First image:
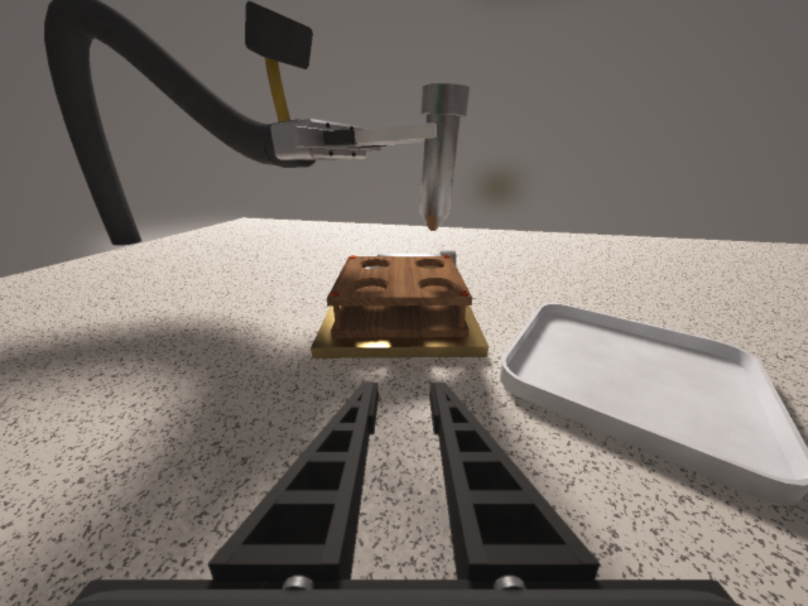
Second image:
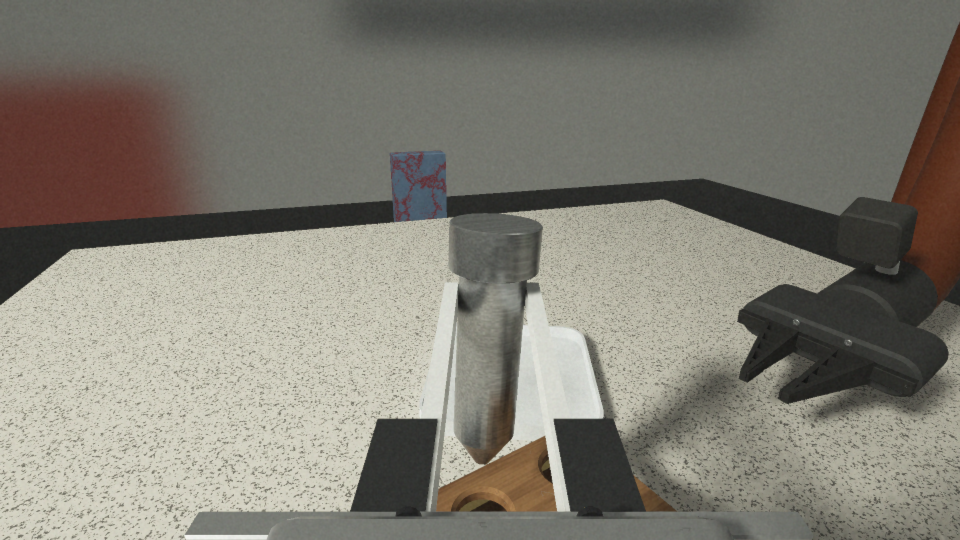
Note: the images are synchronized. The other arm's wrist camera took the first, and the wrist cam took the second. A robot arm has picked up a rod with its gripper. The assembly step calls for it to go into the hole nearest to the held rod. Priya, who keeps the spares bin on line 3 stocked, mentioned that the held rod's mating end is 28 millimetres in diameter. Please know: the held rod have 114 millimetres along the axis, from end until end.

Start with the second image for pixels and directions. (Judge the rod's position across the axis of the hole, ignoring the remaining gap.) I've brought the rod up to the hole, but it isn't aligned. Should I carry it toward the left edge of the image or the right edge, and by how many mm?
The right edge, 1.0 mm
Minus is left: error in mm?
-1.0 mm
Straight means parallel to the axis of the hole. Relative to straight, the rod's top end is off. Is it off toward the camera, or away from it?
away
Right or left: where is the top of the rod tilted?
right
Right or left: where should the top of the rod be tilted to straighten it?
left
